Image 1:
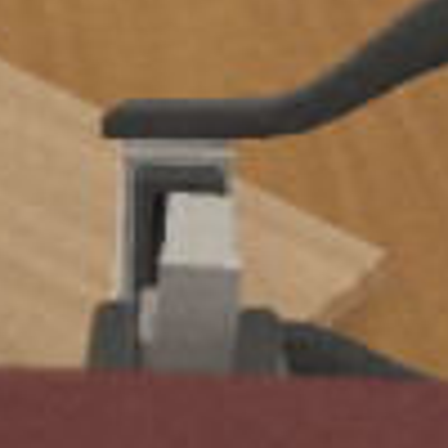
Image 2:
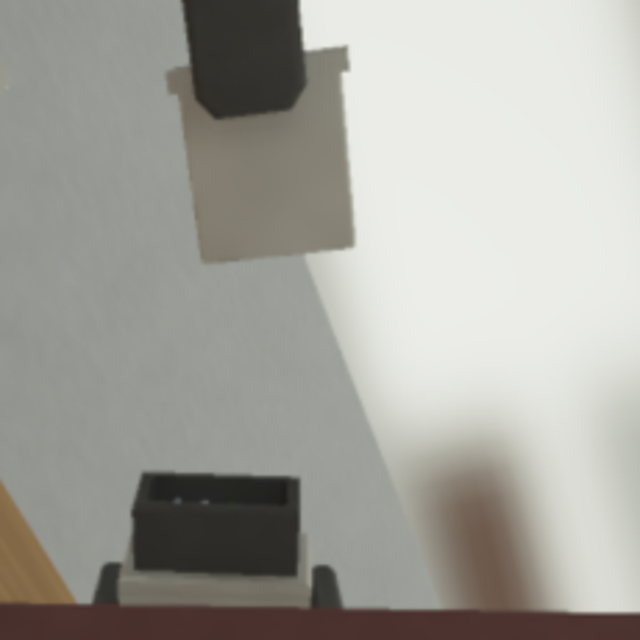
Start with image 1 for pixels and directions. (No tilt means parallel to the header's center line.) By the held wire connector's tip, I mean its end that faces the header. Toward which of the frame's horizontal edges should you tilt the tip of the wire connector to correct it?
Toward the bottom edge
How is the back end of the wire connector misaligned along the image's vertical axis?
Tilted down
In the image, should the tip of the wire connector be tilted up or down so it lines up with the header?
down
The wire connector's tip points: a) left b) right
b
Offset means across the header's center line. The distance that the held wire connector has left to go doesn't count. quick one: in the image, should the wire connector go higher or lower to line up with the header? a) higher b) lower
b
